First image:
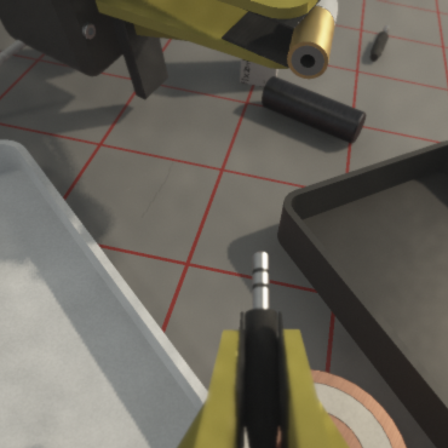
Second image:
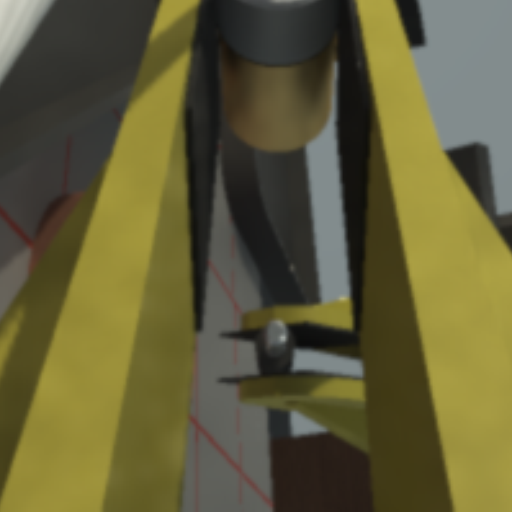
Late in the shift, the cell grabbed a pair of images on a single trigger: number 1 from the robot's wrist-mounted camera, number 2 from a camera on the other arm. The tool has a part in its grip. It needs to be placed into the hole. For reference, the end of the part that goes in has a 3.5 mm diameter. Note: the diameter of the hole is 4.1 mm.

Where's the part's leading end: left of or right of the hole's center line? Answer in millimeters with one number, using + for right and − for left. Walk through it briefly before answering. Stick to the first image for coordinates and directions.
Tip at [260, 254], hole at [307, 61]
Gap along the axis ≈ 61.9 mm
Pushed straight in, it lands at [301, 61]
Its miss has a component of 5.7 px left
Scale that way ≈ 3.64 px/mm
Offset = 5.7 / 3.64 = 1.6 mm
So: -1.6

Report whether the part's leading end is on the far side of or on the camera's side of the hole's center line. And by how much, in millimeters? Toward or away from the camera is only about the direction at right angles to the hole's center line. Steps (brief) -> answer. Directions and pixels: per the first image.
The first image: tip at [260, 254], hole at [307, 61]
The second image: tip at [275, 332], hole at [277, 102]
Let g be the gap along the axis, d the offset away from the first image's camera, and s the offset to the right in the first image
s ≈ -1.6 mm
In the first image it looks 38.1 mm out along the axis: 0.61 g + 0.79 d + 0.01 s = 38.1
In the second image it looks -0.4 mm across the axis (right is positive): -1.0 d - 0.1 s = -0.4
Solving: g = 61.8 mm, d = 0.6 mm
So: 0.6 mm to the far side

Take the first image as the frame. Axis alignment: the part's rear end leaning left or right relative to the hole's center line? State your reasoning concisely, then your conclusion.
Tip at [260, 254]
30 mm back along its center line: [262, 393]
If it were straight, that would be at [231, 390]
The difference has a component of 30.6 px right
At about 5.3 px/mm, that's 30.6 / 5.3 = 5.8 mm
Its rear end leans asin(5.8 / 30) = 11° that way, so its tip points left
So: Right
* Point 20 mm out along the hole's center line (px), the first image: [296, 113]
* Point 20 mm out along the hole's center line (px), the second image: [277, 191]
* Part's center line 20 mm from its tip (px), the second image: [275, 350]
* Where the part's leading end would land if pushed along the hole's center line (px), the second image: [273, 116]
